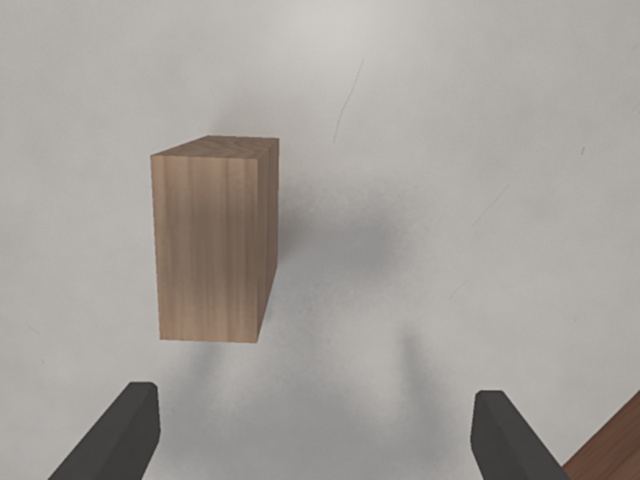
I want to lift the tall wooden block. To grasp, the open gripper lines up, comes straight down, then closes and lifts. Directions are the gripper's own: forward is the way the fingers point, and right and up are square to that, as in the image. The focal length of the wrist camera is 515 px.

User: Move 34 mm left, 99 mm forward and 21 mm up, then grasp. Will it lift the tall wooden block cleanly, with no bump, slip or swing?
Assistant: Yes

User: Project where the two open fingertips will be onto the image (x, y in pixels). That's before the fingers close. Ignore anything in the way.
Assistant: (146, 215) and (322, 220)

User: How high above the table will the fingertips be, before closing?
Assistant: 36 mm
